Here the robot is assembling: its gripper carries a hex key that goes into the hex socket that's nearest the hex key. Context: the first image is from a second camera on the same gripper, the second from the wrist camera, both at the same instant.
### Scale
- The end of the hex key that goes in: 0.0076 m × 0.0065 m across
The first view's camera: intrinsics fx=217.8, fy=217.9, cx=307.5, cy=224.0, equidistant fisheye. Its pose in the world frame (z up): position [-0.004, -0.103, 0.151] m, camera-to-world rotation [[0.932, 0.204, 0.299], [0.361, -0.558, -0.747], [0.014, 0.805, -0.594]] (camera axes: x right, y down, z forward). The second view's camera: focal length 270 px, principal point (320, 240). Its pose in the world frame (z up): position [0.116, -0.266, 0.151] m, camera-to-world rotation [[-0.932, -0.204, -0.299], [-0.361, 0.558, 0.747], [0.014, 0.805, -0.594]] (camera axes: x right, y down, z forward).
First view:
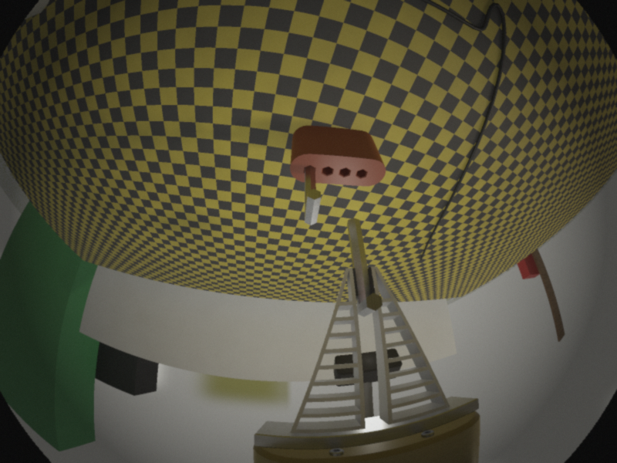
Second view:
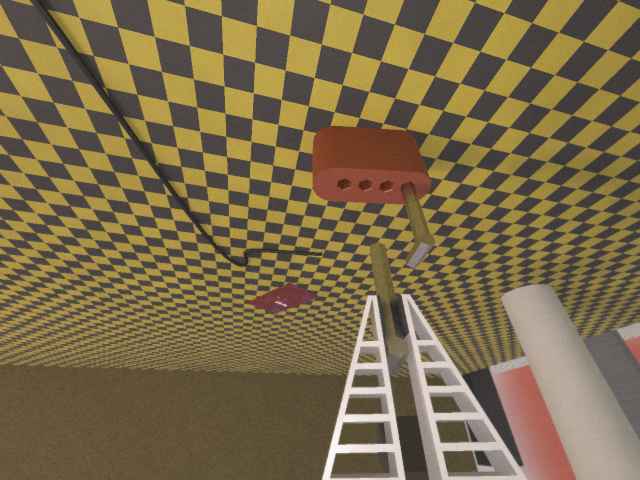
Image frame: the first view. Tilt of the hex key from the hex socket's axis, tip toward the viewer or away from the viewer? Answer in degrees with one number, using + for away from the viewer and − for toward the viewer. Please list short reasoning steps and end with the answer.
If it were straight, the hex key would be seen about 54° from end-on
It's seen about 60° from end-on
Its rear end leans 60 - 54 = 6° away from the viewer, so its tip points toward the viewer
Final answer: -6
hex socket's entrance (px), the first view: (344, 172)
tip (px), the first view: (353, 221)
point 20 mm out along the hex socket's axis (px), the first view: (349, 193)
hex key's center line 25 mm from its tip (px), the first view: (359, 264)
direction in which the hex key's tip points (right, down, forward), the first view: [-0.04, -0.86, 0.51]
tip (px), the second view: (377, 246)
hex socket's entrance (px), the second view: (365, 185)
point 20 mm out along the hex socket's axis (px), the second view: (370, 212)
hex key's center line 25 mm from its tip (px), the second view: (385, 294)
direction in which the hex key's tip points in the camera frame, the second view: [0.01, -0.74, 0.67]
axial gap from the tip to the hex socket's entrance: 40.9 mm
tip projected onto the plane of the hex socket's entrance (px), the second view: (366, 185)
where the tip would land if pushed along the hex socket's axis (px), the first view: (343, 172)
